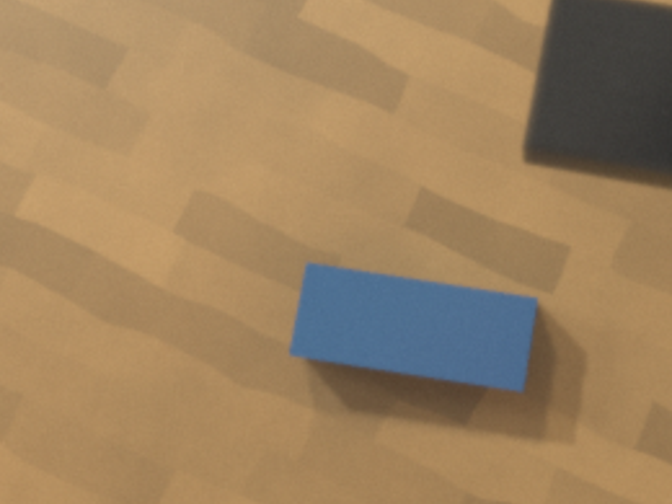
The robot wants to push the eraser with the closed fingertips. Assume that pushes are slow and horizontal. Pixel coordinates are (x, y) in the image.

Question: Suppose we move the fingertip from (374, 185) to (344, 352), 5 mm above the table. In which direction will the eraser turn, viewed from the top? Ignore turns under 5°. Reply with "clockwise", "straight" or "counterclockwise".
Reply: counterclockwise
